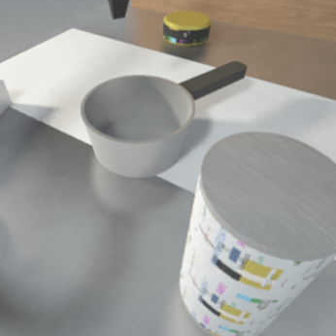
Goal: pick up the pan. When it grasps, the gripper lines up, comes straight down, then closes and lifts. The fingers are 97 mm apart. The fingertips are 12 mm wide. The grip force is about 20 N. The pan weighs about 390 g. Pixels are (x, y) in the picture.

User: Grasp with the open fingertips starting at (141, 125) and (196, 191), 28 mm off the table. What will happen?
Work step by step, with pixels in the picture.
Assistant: Way in: clear.
The fingers overlap it by 26 mm from their tips.
Width at the pads: 7 mm
Once gripped, the pads press on it about 5° from head-on.
Weight: about 390 g
Center of mass: (144, 125), 55 mm horizontally from the middle of where it's gripped
The pads can hold that.
Answer: It's held firmly, and lifts cleanly.
